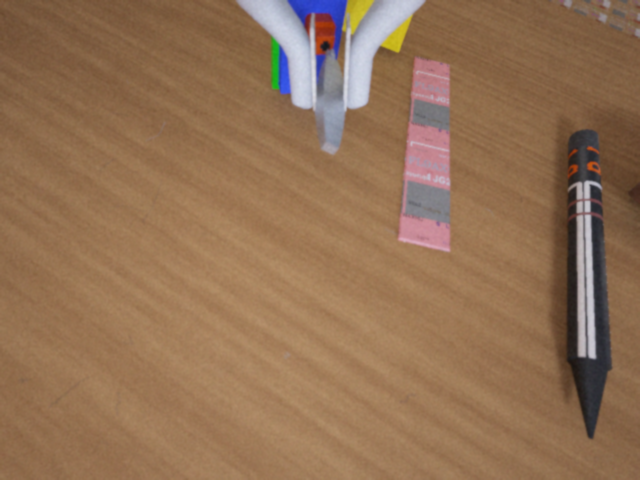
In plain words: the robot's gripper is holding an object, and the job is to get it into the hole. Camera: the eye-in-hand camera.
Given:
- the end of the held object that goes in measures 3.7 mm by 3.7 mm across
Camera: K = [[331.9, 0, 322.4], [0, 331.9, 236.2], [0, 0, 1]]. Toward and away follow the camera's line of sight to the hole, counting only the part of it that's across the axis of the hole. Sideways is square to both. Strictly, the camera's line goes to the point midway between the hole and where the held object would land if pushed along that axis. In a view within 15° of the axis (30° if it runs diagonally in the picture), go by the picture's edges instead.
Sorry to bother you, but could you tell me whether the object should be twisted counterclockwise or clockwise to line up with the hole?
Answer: Counterclockwise

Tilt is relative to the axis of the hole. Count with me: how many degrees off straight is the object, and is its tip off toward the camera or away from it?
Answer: 12 degrees, away from the camera.

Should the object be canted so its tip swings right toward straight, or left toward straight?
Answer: Left

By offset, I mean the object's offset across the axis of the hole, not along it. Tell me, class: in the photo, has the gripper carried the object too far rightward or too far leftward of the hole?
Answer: It has carried it too far rightward.

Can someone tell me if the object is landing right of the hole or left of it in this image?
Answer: It's landing right of it.

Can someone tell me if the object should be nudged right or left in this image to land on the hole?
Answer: It should be nudged left.

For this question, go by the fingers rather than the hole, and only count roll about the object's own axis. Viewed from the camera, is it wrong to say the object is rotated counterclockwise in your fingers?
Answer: Yes

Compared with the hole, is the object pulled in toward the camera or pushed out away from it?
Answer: Pulled in
